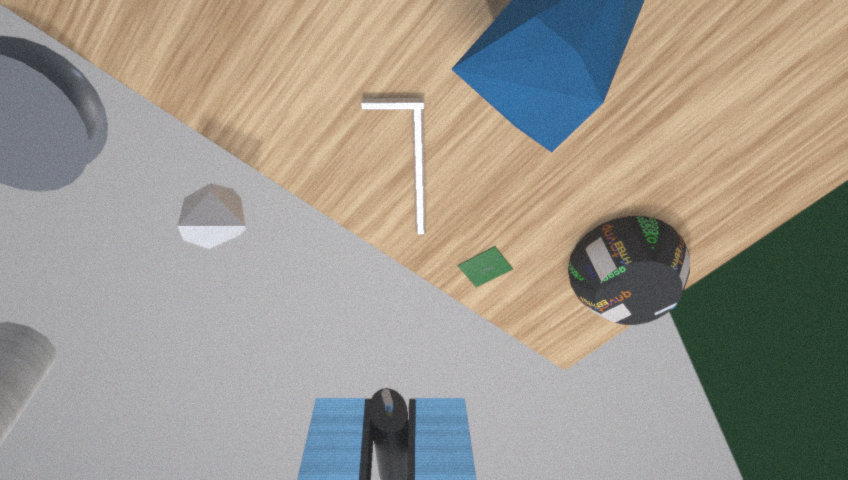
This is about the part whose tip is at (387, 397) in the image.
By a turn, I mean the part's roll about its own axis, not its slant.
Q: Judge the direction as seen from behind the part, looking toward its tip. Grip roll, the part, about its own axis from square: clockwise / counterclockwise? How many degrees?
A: clockwise, 17 deg
